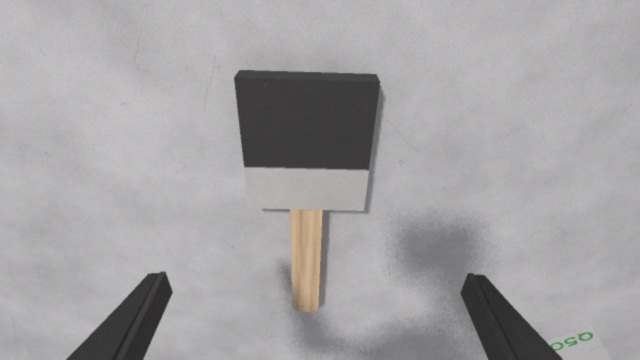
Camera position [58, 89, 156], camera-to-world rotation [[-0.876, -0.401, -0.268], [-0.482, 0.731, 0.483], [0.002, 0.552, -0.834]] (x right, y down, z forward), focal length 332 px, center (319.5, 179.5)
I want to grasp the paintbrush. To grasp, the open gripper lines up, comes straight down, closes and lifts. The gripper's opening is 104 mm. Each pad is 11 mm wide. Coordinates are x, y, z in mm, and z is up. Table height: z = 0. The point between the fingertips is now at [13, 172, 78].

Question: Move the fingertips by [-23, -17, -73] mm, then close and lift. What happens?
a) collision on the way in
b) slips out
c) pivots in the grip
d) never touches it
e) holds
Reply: a

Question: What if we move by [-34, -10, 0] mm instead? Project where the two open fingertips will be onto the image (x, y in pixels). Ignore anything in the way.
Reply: [269, 295] and [552, 296]

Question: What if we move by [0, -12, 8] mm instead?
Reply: [169, 281] and [498, 282]

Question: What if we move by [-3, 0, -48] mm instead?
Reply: [215, 202] and [432, 203]

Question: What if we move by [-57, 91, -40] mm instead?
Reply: [246, 342] and [410, 342]

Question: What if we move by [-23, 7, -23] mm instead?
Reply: [237, 264] and [472, 265]

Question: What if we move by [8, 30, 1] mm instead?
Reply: [128, 321] and [395, 322]
